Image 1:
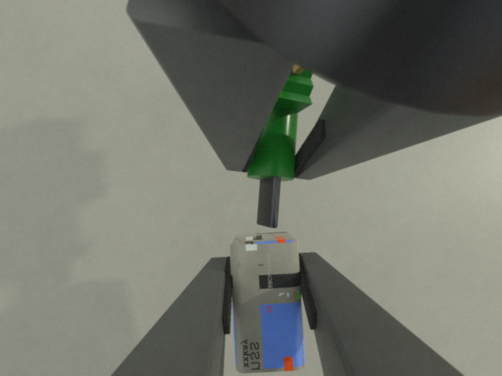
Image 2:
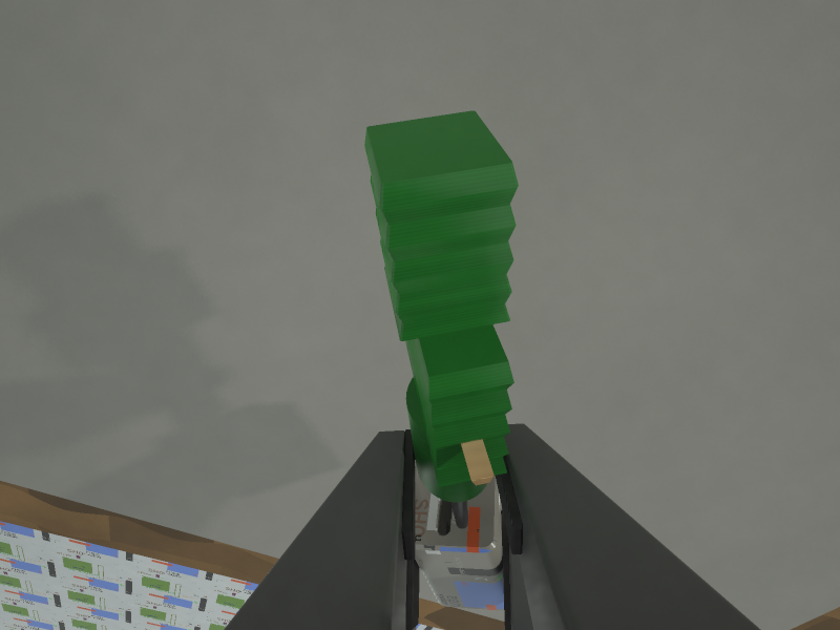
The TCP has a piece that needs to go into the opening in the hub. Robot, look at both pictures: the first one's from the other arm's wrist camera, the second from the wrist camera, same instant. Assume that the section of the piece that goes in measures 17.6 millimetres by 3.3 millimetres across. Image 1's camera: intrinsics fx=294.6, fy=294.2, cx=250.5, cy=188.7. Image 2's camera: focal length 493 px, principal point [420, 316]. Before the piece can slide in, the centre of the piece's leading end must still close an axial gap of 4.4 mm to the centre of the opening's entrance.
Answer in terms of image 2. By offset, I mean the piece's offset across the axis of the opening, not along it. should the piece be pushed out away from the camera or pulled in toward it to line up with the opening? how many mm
pushed out away from the camera, 2.4 mm
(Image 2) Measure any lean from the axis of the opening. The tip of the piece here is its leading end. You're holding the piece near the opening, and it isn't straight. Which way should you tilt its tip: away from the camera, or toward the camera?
toward
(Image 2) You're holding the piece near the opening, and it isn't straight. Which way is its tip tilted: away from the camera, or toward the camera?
away
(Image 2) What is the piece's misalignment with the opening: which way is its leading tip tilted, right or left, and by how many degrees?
Left, 7 degrees
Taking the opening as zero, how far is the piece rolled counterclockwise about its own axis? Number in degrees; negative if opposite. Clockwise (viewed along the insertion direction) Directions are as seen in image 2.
+18
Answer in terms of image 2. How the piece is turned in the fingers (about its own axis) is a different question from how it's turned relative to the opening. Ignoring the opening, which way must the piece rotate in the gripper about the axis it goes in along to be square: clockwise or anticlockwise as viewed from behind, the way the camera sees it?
clockwise
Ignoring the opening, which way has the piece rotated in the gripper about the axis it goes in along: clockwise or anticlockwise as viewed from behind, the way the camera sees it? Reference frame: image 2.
anticlockwise
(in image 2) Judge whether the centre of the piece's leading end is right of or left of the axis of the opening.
right
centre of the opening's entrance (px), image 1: [257, 237]
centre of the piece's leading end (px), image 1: [266, 226]
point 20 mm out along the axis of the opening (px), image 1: [255, 187]
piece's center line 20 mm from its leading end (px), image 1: [270, 176]
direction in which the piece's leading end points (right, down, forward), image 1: [-0.08, 1.00, -0.06]
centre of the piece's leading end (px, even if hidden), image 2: [455, 498]
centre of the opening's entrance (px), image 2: [445, 502]
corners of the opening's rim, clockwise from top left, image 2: [442, 474], [454, 474], [449, 534], [436, 533]
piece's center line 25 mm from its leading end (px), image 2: [452, 448]
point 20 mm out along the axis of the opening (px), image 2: [432, 465]
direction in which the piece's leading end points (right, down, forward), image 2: [0.08, 0.73, 0.68]
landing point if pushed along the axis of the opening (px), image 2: [458, 506]
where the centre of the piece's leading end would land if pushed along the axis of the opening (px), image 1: [266, 237]
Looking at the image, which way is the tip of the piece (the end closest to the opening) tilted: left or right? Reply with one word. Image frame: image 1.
left
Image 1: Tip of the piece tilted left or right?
Left
